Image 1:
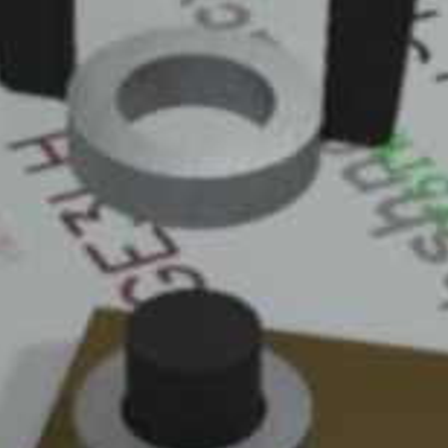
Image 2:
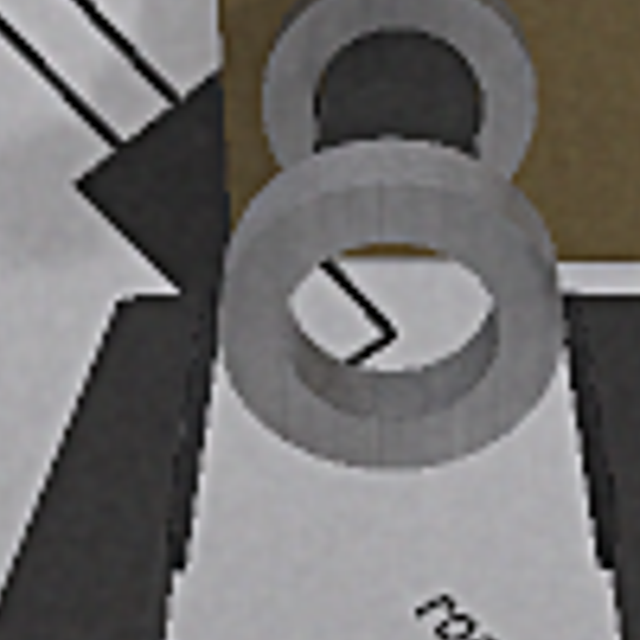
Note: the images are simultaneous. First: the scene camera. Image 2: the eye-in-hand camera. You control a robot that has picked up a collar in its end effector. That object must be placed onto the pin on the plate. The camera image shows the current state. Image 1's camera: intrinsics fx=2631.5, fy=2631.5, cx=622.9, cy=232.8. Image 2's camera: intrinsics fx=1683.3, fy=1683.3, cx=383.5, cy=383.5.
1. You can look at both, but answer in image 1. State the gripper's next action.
Swing the collar's back end 3 deg farther from the camera, pivoting on its leading end. Then push it straight on.
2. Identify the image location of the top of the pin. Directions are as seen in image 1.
(193, 328)
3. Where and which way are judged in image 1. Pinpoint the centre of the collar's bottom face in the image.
(195, 152)
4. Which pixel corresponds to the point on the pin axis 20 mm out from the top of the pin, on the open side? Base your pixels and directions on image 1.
(194, 187)
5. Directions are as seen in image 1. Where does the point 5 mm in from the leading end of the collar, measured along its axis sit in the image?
(196, 116)
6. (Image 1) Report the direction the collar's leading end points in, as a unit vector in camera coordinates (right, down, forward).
[-0.12, 0.78, 0.62]
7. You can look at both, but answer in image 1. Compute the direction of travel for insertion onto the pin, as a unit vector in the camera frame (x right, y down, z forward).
[-0.10, 0.81, 0.58]
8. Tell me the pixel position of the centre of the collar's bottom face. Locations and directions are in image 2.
(390, 286)
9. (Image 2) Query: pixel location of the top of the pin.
(396, 159)
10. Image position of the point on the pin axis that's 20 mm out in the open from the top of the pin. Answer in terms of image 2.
(391, 259)
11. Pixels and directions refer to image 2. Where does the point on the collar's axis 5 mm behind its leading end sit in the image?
(390, 319)
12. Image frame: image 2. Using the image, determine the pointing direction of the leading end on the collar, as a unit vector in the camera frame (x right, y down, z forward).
[0.00, -0.59, 0.81]
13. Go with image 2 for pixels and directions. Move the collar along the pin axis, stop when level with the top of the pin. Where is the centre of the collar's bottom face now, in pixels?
(397, 158)
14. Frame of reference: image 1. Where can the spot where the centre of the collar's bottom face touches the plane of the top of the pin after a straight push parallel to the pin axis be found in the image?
(194, 328)
